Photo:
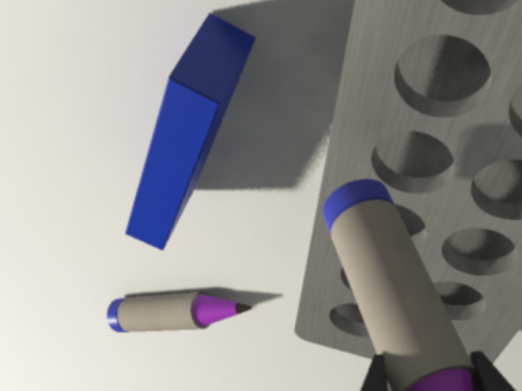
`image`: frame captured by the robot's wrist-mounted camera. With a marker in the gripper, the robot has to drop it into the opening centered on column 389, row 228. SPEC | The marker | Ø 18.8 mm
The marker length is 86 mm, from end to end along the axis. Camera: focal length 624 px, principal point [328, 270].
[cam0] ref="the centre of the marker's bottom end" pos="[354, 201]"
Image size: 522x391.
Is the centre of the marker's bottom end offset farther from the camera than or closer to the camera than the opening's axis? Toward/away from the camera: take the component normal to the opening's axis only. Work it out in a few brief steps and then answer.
Leading end at [354, 201], opening at [389, 228]
Gap along the axis ≈ 17.3 mm
Pushed straight in, it lands at [366, 158]
Its miss has a component of 62.1 px closer to the camera
Scale that way ≈ 2.28 px/mm
Offset = 62.1 / 2.28 = 27.2 mm
So: Closer
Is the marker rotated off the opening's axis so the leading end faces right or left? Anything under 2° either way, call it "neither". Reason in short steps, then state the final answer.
Leading end at [354, 201]
50 mm back along its center line: [423, 359]
If it were straight, that would be at [308, 360]
The difference has a component of 111.6 px right
At about 4.45 px/mm, that's 111.6 / 4.45 = 25.1 mm
Its back end leans asin(25.1 / 50) = 30° that way, so its leading end points left
So: Left
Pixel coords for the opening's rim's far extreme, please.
[383, 250]
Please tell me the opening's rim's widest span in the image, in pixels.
74 px
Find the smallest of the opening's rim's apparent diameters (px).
48 px
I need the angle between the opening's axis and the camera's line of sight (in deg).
49°
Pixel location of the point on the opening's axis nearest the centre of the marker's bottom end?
[380, 270]
